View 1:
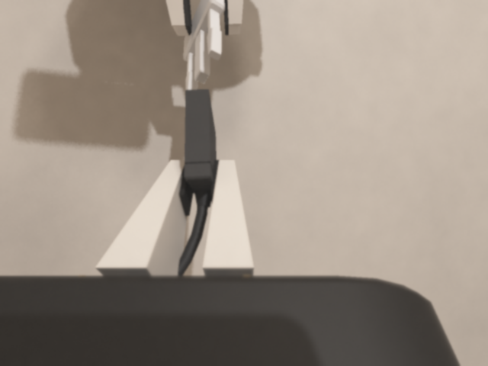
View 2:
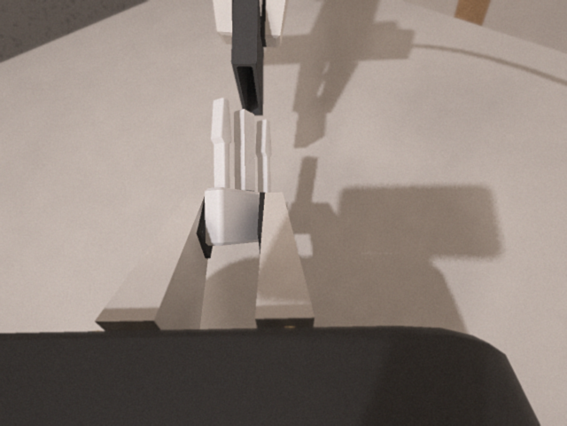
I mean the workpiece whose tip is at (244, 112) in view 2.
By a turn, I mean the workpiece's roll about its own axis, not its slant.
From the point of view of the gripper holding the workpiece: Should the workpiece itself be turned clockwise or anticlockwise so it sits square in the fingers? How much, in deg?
31 degrees clockwise
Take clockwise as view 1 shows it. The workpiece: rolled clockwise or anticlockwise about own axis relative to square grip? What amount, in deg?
31 degrees clockwise
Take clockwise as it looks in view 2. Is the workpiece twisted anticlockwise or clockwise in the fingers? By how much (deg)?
31 degrees anticlockwise
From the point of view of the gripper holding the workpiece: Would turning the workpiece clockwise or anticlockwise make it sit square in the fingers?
Clockwise
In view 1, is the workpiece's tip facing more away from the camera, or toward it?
Toward
